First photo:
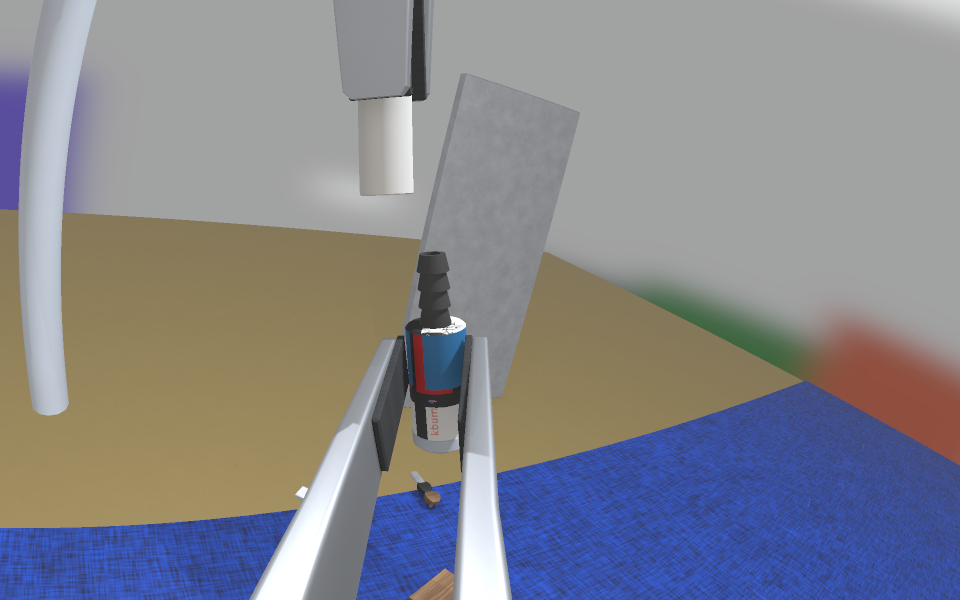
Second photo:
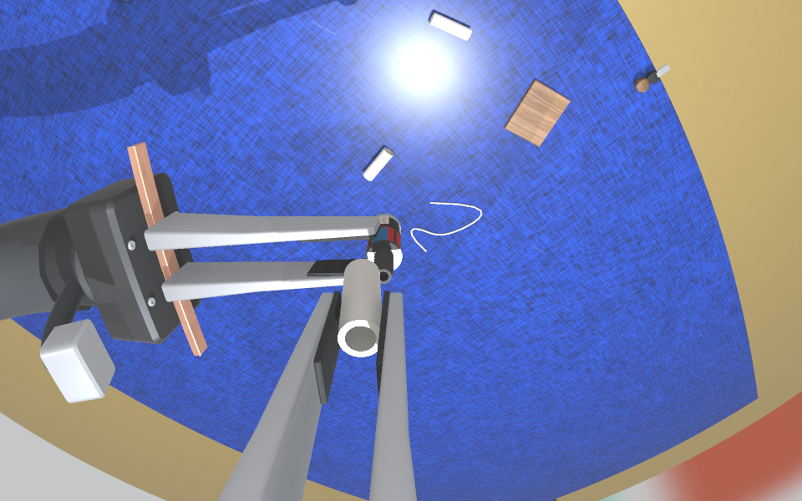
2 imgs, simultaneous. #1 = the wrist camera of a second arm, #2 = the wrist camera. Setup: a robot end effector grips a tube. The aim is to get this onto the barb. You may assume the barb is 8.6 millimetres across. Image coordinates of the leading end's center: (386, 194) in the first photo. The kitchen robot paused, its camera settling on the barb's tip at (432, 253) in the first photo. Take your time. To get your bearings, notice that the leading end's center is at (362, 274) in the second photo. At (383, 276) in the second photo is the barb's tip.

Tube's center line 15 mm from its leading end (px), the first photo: (385, 132)
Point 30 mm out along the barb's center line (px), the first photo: (428, 135)
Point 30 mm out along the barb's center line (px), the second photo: (382, 316)
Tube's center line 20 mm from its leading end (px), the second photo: (361, 302)
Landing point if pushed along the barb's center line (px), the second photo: (364, 256)
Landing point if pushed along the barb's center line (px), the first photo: (390, 259)

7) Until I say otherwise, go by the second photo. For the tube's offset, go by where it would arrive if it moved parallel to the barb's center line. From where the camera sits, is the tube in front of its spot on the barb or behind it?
in front

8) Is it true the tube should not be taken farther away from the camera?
No

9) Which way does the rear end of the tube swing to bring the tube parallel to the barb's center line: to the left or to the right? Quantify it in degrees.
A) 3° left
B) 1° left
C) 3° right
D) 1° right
A

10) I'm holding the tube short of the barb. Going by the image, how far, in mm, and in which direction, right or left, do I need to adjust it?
8.1 mm, right
